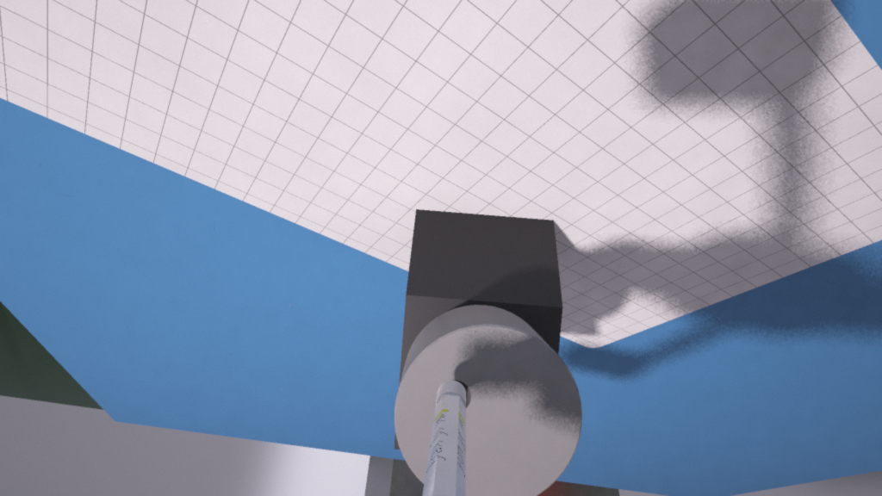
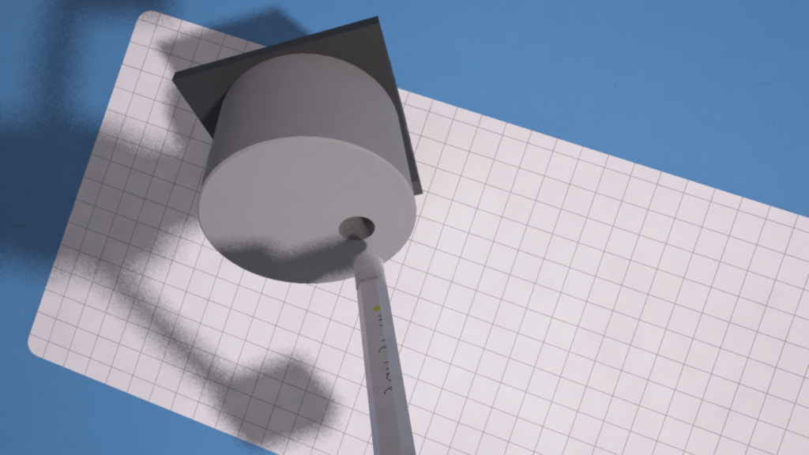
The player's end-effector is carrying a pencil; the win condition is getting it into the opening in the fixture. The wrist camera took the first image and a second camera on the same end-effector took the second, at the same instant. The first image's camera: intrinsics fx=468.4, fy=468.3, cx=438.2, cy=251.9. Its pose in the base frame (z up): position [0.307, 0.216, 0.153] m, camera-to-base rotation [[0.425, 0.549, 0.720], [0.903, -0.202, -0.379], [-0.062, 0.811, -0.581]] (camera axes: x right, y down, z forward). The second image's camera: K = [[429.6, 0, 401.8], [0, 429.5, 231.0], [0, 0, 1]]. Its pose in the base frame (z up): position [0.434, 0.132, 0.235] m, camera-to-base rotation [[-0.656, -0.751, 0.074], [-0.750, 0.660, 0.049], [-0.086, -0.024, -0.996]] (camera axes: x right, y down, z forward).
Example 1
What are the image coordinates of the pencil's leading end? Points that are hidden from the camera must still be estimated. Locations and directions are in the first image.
[451, 392]
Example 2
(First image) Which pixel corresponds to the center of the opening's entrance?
[454, 396]
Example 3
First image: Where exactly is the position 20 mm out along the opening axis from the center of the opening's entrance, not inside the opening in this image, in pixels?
[456, 419]
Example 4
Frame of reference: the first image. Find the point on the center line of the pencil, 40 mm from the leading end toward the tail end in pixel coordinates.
[446, 463]
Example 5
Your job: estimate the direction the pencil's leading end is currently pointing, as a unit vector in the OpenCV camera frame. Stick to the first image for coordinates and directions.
[0.06, -0.13, 0.99]
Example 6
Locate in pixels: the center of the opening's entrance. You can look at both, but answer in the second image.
[356, 228]
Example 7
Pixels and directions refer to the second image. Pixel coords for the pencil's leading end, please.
[368, 262]
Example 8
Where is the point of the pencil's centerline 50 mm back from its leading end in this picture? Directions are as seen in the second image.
[390, 421]
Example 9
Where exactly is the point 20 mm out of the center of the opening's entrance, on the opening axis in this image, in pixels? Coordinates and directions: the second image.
[360, 280]
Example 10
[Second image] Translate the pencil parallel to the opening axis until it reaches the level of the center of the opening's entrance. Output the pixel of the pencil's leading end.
[365, 236]
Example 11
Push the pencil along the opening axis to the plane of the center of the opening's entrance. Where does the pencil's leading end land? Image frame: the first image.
[451, 382]
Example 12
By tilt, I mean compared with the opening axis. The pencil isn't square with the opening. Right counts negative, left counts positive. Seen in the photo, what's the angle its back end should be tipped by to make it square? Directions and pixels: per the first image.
-3.9°
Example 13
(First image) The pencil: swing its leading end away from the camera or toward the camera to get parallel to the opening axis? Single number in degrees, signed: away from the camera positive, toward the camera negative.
+4.7
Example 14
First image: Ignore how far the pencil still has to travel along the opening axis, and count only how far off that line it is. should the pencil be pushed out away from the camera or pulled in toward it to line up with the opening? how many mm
pushed out away from the camera, 5.1 mm
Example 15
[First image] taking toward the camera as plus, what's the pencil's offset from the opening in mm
+5.1 mm
